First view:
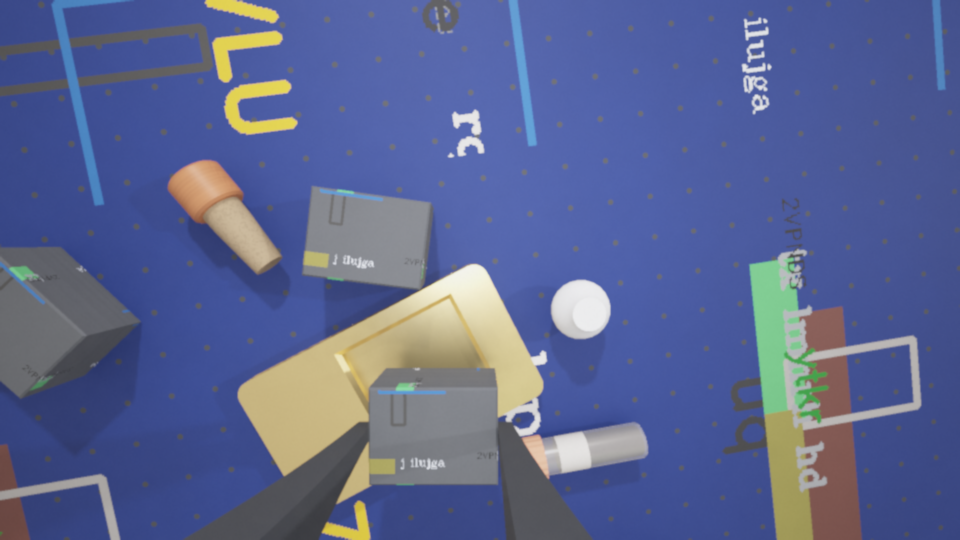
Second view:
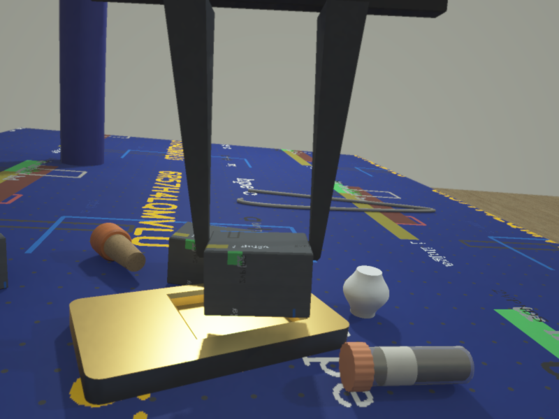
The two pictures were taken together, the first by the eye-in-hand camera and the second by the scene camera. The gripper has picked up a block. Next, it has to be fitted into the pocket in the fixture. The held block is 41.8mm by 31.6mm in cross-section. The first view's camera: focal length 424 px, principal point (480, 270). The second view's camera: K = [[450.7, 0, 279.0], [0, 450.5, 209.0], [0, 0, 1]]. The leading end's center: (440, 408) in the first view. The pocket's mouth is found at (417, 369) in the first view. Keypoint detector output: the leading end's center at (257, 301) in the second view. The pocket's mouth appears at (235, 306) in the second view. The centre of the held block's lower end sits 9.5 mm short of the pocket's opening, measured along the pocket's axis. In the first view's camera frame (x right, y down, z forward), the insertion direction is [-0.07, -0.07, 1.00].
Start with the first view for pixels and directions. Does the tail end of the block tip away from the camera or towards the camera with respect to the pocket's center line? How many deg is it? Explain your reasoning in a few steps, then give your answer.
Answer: Leading end at (440, 408)
20 mm back along its center line: (435, 428)
If it were straight, that would be at (439, 431)
The difference has a component of 2.3 px towards the camera
At about 2.89 px/mm, that's 2.3 / 2.89 = 0.8 mm
Its tail end leans asin(0.8 / 20) = 2° that way, so its leading end points away from the camera
Answer: 2° towards

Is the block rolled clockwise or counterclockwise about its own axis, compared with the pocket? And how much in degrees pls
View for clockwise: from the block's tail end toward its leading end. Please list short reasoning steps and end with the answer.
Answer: Across its leading end, its midline runs from (388, 408) to (493, 408)
Matched to the pocket, that would run from (394, 432) to (487, 384)
So it's rolled about 28° clockwise
Answer: 28° clockwise

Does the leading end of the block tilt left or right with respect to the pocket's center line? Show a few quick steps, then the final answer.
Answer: Leading end at (440, 408)
20 mm back along its center line: (435, 428)
If it were straight, that would be at (439, 431)
The difference has a component of 4.2 px left
At about 2.96 px/mm, that's 4.2 / 2.96 = 1.4 mm
Its tail end leans asin(1.4 / 20) = 4° that way, so its leading end points right
Answer: right

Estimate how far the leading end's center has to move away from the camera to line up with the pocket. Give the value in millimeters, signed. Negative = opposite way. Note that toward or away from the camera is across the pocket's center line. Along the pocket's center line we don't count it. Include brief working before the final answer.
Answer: The first view: leading end at (440, 408), pocket at (417, 369)
The second view: leading end at (257, 301), pocket at (235, 306)
Let g be the gap along the axis, d the offset away from the first view's camera, and s the offset to the right in the first view
s ≈ 11.3 mm
In the first view it looks 12.3 mm out along the axis: 0.3 g + 0.95 d - 0.1 s = 12.3
In the second view it looks 2.6 mm out along the axis: 0.89 g - 0.45 d - 0.08 s = 2.6
Solving: g = 9.6 mm, d = 11.1 mm
Answer: -11.1
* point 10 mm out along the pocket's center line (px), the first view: (415, 377)
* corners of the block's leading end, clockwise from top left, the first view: (387, 369), (493, 369), (493, 447), (388, 447)
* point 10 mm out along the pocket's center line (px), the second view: (237, 286)
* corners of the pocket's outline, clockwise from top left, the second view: (171, 295), (263, 283), (302, 317), (199, 336)
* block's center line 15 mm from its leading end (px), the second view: (258, 268)
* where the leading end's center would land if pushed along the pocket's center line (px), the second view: (255, 321)
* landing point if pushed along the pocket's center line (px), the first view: (441, 399)
